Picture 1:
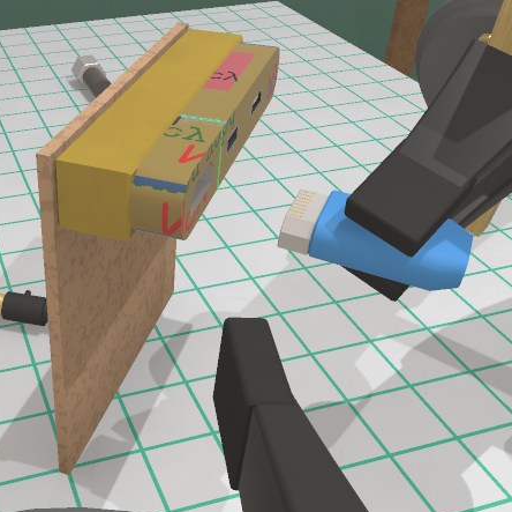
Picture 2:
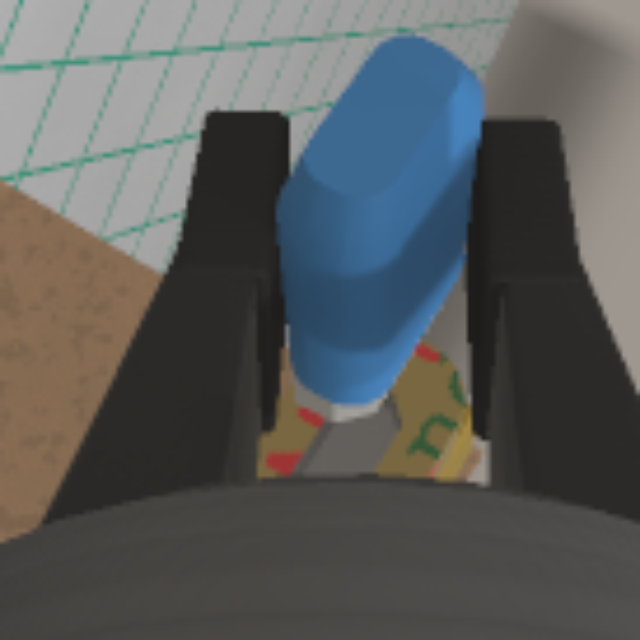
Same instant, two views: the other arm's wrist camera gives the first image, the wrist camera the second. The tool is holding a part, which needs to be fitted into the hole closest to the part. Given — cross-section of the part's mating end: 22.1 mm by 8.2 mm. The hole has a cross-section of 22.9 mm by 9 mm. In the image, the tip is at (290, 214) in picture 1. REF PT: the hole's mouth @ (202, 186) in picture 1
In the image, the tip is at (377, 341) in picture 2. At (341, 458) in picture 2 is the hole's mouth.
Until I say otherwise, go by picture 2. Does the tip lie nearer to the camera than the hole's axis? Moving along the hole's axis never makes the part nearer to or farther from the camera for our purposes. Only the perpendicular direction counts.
no

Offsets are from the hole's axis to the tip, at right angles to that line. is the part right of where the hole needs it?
yes

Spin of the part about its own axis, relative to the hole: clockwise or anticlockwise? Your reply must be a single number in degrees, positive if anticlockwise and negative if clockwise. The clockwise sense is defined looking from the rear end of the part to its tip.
1

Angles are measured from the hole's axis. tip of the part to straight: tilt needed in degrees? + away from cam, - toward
+4°

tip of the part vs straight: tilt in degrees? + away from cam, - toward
-4°

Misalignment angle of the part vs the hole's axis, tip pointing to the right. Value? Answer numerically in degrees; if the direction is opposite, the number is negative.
1
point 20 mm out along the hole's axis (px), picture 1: (270, 198)
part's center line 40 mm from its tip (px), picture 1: (444, 255)
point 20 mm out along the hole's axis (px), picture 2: (340, 410)
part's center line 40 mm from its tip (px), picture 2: (383, 146)
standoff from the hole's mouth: 27.2 mm
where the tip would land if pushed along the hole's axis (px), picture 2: (373, 415)
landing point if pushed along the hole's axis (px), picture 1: (195, 195)

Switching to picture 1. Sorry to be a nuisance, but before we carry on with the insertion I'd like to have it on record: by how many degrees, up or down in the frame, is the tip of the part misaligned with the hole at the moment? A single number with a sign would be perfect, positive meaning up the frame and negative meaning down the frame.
+4°
